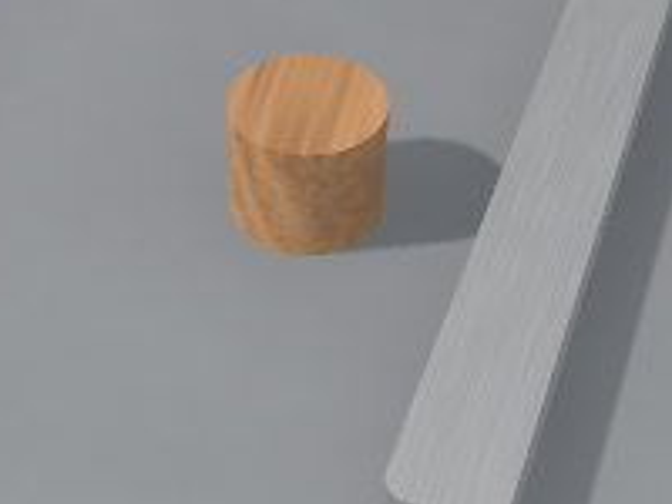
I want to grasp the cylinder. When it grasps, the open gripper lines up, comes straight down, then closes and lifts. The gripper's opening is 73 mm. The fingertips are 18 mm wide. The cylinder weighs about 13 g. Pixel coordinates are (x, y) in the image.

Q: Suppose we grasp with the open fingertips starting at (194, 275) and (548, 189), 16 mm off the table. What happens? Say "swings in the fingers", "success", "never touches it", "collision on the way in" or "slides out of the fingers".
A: never touches it
